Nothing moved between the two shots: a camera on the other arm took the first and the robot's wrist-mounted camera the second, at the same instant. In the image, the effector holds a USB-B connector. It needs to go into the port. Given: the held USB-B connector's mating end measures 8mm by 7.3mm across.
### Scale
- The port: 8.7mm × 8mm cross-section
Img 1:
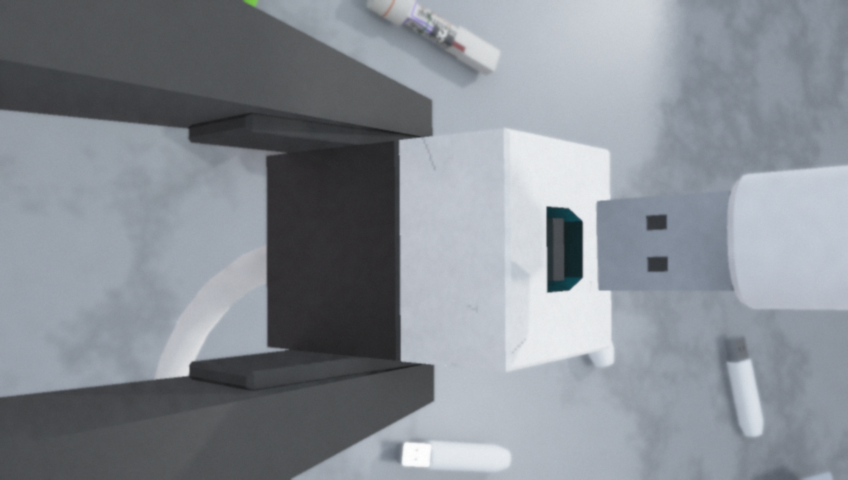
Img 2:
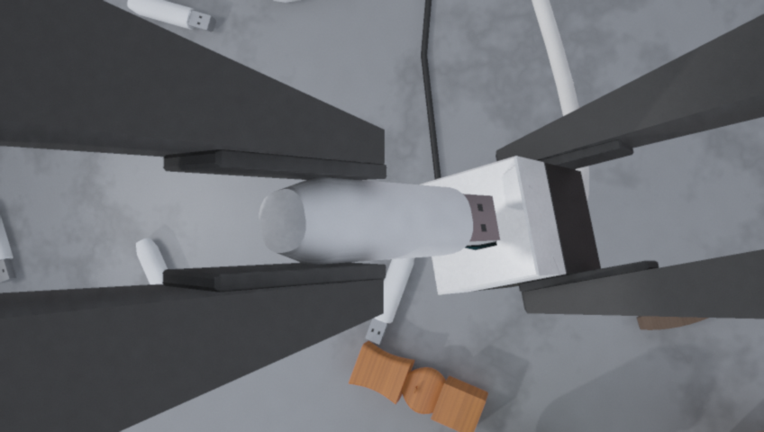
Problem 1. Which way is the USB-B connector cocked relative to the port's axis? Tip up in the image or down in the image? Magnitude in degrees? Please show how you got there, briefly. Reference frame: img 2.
Tip at (479, 221)
50 mm back along its center line: (285, 221)
If it were straight, that would be at (284, 210)
The difference has a component of 10.6 px down in the image
At about 8.16 px/mm, that's 10.6 / 8.16 = 1.3 mm
Its rear end leans asin(1.3 / 50) = 1° that way, so its tip points up in the image
Answer: 1 degree up

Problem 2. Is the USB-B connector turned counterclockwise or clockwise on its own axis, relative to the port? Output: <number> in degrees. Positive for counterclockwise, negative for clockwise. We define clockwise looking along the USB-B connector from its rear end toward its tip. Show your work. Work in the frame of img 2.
Across its tip, its midline runs from (475, 199) to (482, 243)
Matched to the port, that would run from (474, 200) to (483, 243)
So it's rolled about 2° clockwise
Answer: -2

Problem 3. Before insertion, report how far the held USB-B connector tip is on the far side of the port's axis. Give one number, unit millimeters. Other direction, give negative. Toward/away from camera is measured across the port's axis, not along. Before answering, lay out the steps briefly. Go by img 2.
Img 2: tip at (479, 221), port at (475, 227)
Img 1: tip at (613, 246), port at (565, 249)
Let g be the gap along the axis, d the offset away from img 2's camera, and s the offset downward in img 2
s ≈ -1.1 mm
In img 2 it looks -0.7 mm out along the axis: 0.48 g + 0.88 d + 0.01 s = -0.7
In img 1 it looks 4.3 mm out along the axis: 0.88 g + 0.46 d + 0.12 s = 4.3
Solving: g = 7.6 mm, d = -4.9 mm
Answer: -4.9

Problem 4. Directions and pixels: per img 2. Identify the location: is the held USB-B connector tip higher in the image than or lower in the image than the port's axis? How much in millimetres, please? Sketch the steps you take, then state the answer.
Tip at (479, 221), port at (475, 227)
Gap along the axis ≈ 7.6 mm
Pushed straight in, it lands at (498, 222)
Its miss has a component of 5.8 px up in the image
Scale that way ≈ 5.28 px/mm
Offset = 5.8 / 5.28 = 1.1 mm
Answer: 1.1 mm higher

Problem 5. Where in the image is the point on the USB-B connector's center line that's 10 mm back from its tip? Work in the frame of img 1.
(722, 242)

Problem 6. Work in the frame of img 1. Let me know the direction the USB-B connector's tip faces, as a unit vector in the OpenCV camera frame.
[-0.79, 0.04, 0.61]

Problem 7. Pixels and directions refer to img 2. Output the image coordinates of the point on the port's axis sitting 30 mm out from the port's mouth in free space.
(383, 223)

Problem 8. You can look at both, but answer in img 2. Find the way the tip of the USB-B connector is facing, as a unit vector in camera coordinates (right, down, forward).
[0.58, 0.01, 0.82]

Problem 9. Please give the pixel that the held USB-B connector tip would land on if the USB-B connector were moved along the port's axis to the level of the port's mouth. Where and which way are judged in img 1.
(540, 247)
